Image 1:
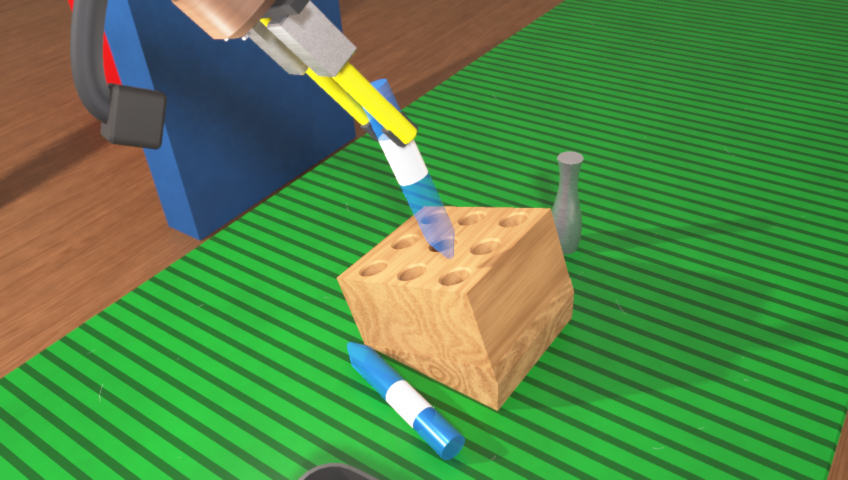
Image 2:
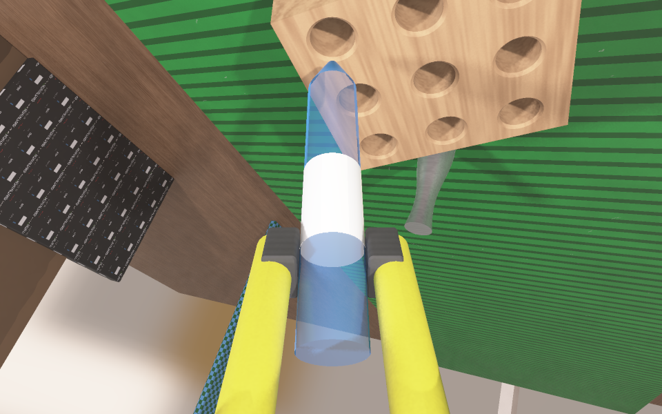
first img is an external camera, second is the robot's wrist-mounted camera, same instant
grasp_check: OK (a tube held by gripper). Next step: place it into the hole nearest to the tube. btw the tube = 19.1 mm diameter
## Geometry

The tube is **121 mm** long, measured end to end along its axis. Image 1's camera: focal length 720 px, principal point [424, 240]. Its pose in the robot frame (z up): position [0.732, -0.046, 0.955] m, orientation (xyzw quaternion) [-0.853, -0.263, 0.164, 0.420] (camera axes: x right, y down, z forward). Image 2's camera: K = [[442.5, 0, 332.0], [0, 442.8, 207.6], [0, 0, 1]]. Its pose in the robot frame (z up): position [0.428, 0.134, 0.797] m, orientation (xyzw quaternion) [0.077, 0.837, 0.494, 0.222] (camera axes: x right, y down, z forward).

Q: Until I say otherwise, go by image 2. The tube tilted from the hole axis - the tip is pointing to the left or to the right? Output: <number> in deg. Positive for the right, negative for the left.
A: 0
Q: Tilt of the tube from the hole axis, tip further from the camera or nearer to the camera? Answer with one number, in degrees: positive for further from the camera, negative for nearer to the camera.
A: +6
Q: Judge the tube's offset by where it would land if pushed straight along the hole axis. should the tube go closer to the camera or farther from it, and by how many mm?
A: closer to the camera, 2 mm
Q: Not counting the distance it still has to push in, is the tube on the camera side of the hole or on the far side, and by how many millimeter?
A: On the far side, 2 mm.
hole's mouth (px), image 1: [454, 276]
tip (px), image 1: [450, 256]
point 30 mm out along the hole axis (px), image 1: [441, 236]
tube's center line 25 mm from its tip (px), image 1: [435, 224]
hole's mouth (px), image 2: [332, 40]
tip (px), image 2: [332, 65]
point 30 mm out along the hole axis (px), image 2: [332, 89]
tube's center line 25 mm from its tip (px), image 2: [332, 104]
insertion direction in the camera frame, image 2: [0.00, -0.85, 0.53]
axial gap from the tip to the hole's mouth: 14 mm
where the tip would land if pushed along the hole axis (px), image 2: [332, 43]
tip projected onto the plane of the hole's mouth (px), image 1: [456, 275]
